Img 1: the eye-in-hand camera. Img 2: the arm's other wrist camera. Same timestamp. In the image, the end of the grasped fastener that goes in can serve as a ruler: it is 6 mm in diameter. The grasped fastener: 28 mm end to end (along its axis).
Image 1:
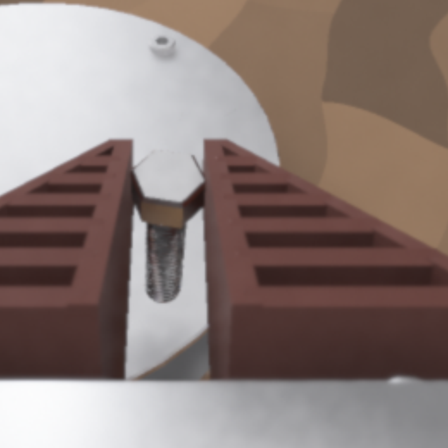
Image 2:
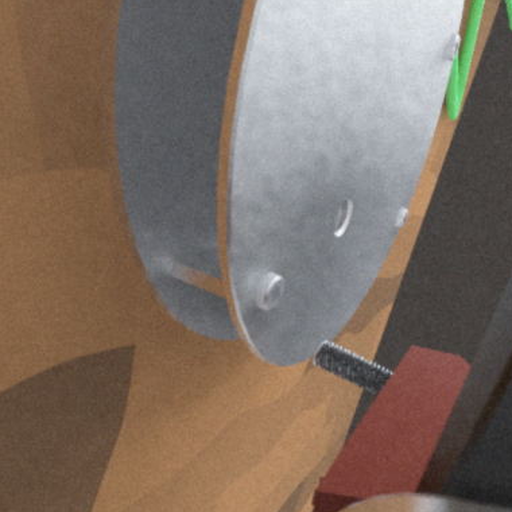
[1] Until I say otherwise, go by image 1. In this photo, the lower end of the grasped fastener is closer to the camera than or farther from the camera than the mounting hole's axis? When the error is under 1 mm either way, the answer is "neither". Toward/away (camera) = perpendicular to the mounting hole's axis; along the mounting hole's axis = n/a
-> closer
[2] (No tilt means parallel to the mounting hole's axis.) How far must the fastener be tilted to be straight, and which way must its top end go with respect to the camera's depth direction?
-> 3 degrees, top end away from the camera
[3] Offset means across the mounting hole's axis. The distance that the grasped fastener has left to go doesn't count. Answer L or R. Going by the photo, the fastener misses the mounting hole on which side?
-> R
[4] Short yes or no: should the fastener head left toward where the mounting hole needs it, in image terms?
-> Yes
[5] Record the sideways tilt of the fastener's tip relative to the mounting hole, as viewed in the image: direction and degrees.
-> Left, 2°
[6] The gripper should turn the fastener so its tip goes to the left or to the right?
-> So the tip goes to the right.
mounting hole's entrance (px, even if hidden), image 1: x=72, y=207
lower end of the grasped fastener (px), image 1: x=162, y=287
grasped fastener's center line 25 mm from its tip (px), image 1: x=167, y=189
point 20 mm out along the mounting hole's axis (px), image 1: x=61, y=133
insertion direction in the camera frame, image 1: [0.00, 0.73, 0.68]
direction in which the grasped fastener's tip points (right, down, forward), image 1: [-0.04, 0.69, 0.72]
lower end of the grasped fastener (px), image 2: x=320, y=352
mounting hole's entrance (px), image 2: x=343, y=217
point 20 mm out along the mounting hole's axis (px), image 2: x=426, y=251
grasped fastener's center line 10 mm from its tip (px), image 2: x=364, y=373
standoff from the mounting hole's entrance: 9.1 mm
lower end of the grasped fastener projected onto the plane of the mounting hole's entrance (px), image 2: x=279, y=334
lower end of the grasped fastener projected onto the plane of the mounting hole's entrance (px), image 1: x=163, y=319
